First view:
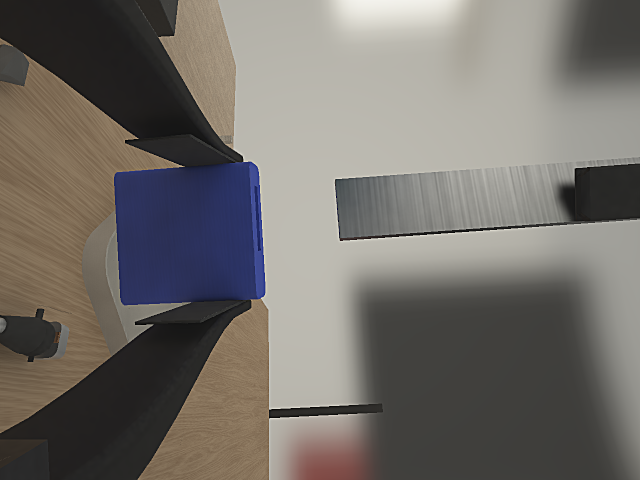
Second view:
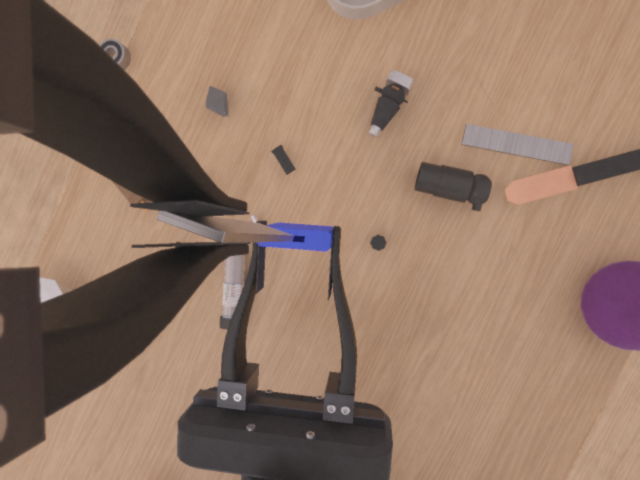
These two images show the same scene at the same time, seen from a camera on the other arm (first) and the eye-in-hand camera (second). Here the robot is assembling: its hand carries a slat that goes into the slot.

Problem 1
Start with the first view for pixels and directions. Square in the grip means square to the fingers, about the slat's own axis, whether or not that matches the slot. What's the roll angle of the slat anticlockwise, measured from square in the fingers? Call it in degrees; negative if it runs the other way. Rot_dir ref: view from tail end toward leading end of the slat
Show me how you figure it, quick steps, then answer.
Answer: Across its leading end, its midline runs from (334, 181) to (339, 239)
Square in the fingers, that would run from (334, 178) to (339, 240)
So it's rolled about 21° clockwise
Answer: -21
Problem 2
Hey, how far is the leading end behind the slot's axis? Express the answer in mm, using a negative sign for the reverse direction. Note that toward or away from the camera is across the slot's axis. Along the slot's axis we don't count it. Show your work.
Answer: The first view: leading end at (337, 209), slot at (257, 218)
The second view: leading end at (275, 232), slot at (287, 238)
Let g be the gap along the axis, d the offset away from the first view's camera, and s the offset downward in the first view
s ≈ -1.0 mm
In the first view it looks 24.4 mm out along the axis: 0.97 g + 0.24 d = 24.4
In the second view it looks -5.1 mm across the axis (down is positive): -0.91 d + 0.41 s = -5.1
Solving: g = 23.9 mm, d = 5.2 mm
Answer: 5.2
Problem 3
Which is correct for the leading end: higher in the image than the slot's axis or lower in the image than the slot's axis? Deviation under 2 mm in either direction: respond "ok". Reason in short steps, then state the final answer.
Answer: Leading end at (337, 209), slot at (257, 218)
Gap along the axis ≈ 23.9 mm
Pushed straight in, it lands at (261, 214)
Its miss has a component of 3.3 px toward the top of the picture
Scale that way ≈ 3.25 px/mm
Offset = 3.3 / 3.25 = 1.0 mm
Answer: ok
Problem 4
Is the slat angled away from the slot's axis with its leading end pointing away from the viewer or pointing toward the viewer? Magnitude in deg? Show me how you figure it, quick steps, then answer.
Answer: Leading end at (337, 209)
50 mm back along its center line: (498, 198)
If it were straight, that would be at (504, 198)
The difference has a component of 5.2 px away from the viewer
At about 1.11 px/mm, that's 5.2 / 1.11 = 4.7 mm
Its tail end leans asin(4.7 / 50) = 5° that way, so its leading end points toward the viewer
Answer: 5 degrees toward
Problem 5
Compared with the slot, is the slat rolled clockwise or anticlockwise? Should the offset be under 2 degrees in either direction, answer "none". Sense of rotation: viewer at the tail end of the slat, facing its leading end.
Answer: clockwise
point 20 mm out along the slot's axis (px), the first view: (323, 214)
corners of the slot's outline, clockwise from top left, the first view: (254, 185), (257, 186), (260, 250), (258, 250)
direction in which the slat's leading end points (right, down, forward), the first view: [-1.00, 0.07, 0.01]
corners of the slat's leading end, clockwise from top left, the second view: (258, 222), (294, 235), (292, 241), (256, 228)
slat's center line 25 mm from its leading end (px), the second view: (261, 231)
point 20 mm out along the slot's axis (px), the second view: (279, 241)
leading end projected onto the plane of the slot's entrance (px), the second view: (285, 228)
